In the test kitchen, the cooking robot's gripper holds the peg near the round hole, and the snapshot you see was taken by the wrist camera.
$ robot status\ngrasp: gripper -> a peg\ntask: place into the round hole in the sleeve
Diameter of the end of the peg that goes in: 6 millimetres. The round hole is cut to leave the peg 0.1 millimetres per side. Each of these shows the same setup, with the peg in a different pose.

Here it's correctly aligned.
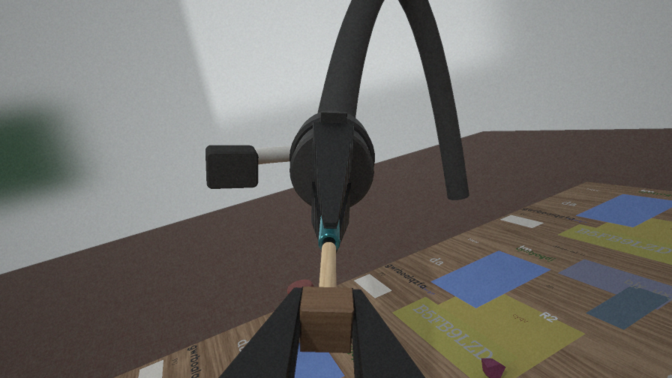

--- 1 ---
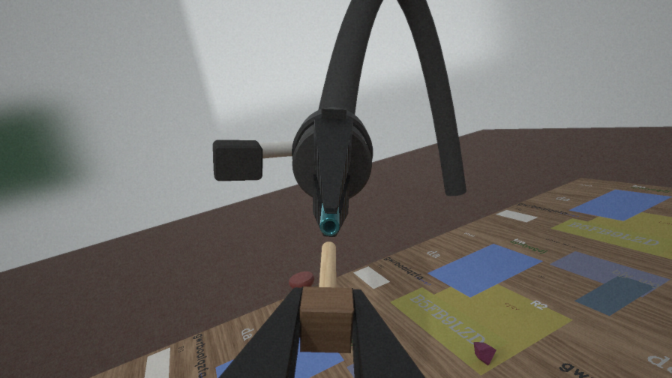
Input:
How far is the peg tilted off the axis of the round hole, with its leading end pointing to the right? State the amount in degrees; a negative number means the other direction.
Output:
0
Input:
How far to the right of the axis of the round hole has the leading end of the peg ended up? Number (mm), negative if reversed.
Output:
0
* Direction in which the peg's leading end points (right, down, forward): [0.00, -0.32, 0.95]

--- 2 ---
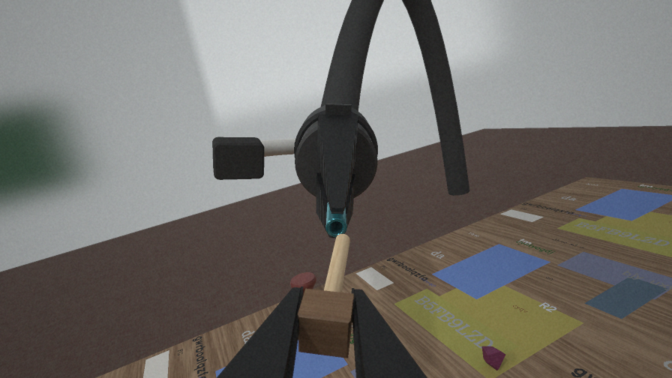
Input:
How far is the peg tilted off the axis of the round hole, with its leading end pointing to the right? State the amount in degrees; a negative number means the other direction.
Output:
8
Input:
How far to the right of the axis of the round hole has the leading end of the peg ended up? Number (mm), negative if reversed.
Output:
3
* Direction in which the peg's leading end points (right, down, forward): [0.13, -0.42, 0.90]

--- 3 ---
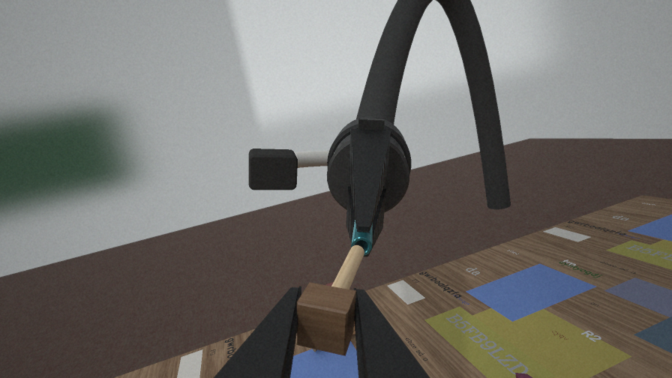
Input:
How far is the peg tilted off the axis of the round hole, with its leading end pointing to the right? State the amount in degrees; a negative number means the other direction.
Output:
9
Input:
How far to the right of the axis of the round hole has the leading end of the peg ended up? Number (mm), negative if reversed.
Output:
-1
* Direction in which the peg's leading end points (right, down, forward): [0.26, -0.28, 0.93]

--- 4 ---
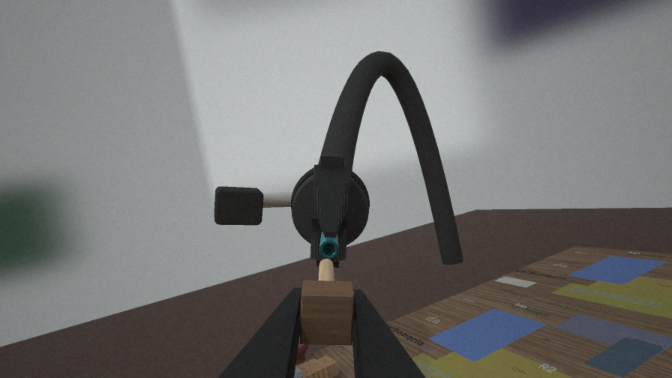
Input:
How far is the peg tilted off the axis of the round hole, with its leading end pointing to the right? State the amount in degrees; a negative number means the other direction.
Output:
-1
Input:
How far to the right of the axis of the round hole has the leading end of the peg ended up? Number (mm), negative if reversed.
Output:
-1
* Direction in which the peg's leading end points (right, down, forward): [-0.03, -0.09, 1.00]
